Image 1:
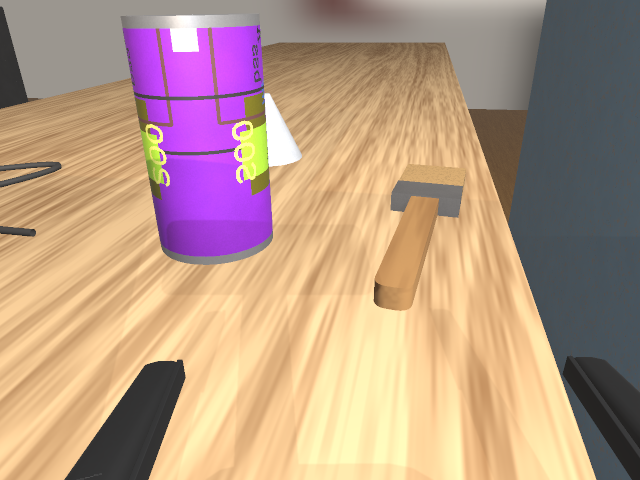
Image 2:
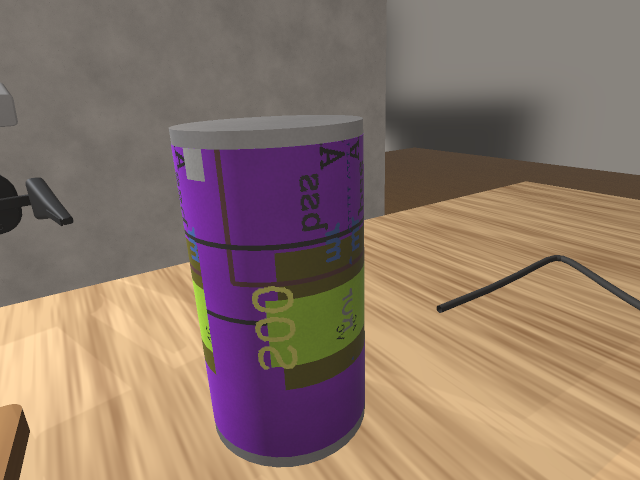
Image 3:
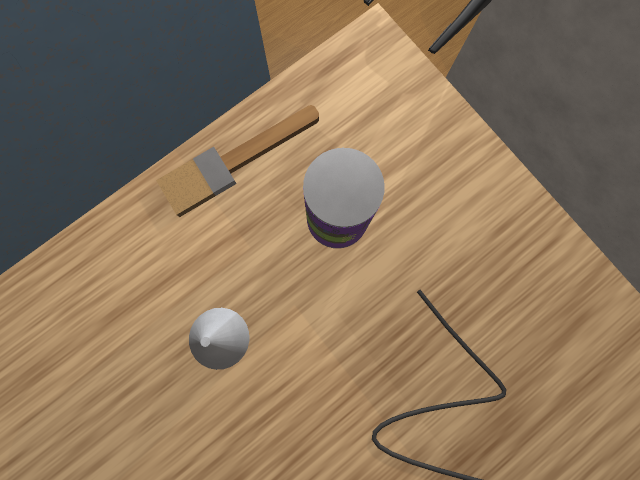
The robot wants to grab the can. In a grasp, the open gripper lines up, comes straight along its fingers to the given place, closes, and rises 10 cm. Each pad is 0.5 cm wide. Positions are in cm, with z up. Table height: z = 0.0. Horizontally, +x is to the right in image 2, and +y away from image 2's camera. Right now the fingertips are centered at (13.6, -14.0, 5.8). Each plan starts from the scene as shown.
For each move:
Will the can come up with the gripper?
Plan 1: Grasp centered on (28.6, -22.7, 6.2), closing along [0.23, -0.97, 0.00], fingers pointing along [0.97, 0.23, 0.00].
No.
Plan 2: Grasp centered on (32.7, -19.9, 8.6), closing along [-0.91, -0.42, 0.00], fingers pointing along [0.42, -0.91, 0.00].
No.
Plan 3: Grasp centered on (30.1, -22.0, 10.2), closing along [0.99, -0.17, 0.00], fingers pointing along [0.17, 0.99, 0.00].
No.
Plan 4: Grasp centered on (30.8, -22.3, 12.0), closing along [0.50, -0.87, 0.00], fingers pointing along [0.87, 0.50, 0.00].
Yes.
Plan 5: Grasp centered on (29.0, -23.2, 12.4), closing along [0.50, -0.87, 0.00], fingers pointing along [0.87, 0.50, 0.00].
No.
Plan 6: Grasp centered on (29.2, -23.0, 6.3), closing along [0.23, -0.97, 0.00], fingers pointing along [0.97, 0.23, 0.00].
No.
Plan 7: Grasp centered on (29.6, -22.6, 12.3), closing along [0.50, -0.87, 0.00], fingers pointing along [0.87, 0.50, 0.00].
No.
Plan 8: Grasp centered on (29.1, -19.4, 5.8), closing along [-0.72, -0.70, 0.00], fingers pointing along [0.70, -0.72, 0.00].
No.
